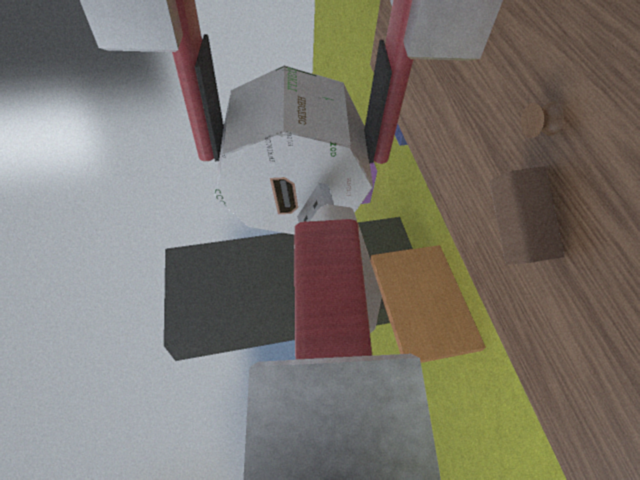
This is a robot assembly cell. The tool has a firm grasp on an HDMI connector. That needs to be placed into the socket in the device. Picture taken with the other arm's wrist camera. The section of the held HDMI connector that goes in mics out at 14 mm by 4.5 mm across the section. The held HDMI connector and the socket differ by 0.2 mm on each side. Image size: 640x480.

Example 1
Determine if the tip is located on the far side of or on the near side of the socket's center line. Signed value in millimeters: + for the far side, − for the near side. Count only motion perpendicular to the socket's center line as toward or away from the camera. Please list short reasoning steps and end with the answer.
Tip at (314, 200), socket at (285, 196)
Gap along the axis ≈ 1.3 mm
Pushed straight in, it lands at (314, 196)
Its miss has a component of 0.4 px to the far side
Scale that way ≈ 2.35 px/mm
Offset = 0.4 / 2.35 = 0.2 mm
So: 0.2
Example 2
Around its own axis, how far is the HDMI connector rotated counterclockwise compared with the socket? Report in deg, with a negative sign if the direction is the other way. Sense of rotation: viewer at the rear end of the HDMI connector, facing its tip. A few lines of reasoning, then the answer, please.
Across its tip, its midline runs from (307, 199) to (322, 201)
Matched to the socket, that would run from (306, 202) to (322, 198)
So it's rolled about 29° clockwise
So: -29
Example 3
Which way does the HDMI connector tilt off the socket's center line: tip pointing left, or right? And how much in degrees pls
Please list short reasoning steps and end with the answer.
Tip at (314, 200)
10 mm back along its center line: (322, 230)
If it were straight, that would be at (316, 231)
The difference has a component of 6.9 px right
At about 3.93 px/mm, that's 6.9 / 3.93 = 1.8 mm
Its rear end leans asin(1.8 / 10) = 10° that way, so its tip points left
So: Left, 10 deg
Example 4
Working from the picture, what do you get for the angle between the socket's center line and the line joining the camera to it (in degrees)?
51 deg
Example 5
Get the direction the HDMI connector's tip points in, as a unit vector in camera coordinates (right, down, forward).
[-0.21, -0.82, 0.52]
